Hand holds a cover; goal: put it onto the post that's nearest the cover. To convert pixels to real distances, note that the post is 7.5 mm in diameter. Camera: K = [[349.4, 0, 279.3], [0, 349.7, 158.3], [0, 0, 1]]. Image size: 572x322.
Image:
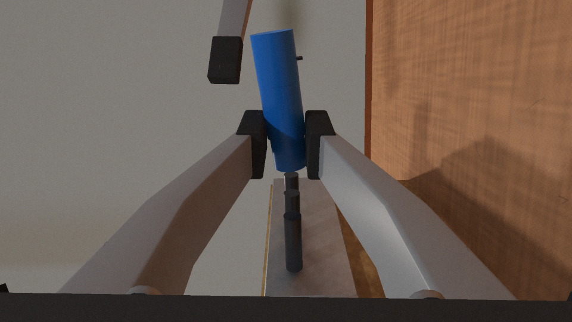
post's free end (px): (291, 192)
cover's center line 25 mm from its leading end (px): (283, 112)
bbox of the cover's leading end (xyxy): [274, 158, 307, 172]
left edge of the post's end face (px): (283, 193)
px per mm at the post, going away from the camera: 1.0
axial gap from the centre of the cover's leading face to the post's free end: 13.6 mm
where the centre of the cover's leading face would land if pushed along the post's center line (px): (292, 191)
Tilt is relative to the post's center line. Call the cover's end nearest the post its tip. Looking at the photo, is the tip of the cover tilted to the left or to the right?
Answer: To the right.
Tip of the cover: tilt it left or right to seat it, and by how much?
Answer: Left by 6°
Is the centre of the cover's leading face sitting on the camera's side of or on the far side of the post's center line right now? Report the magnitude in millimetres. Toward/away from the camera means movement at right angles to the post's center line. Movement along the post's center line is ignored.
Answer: 1.3 mm to the far side
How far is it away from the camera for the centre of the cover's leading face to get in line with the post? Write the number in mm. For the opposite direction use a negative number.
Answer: -1.3
